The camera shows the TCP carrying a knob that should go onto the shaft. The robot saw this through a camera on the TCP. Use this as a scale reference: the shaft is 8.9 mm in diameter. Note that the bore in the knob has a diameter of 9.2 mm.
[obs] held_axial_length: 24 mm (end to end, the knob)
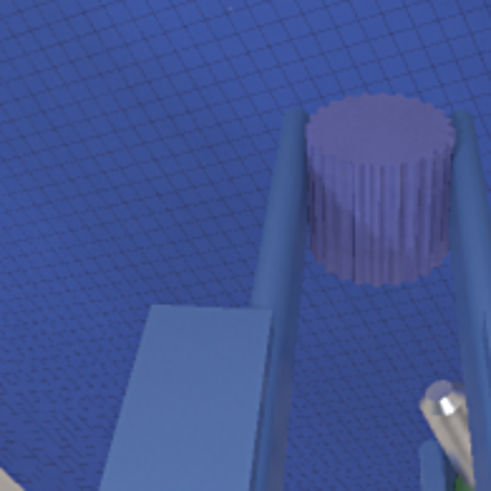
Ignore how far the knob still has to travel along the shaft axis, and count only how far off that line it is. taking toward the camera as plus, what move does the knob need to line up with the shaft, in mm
+11.9 mm
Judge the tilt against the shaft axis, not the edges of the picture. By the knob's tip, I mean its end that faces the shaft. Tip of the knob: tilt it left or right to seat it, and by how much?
Right by 21°
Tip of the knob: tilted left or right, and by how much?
Left by 21°
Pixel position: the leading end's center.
x=379, y=243
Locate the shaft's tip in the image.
x=439, y=390
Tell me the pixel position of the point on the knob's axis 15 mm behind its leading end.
x=379, y=172
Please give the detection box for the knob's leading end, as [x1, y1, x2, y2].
[315, 207, 443, 283]
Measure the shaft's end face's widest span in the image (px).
28
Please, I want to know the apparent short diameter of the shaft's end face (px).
19
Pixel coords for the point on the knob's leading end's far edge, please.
x=363, y=208
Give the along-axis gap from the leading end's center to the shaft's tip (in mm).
27.1
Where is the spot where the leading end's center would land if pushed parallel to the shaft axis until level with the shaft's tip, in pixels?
x=431, y=347
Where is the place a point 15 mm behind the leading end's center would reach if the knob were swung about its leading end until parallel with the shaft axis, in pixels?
x=346, y=177
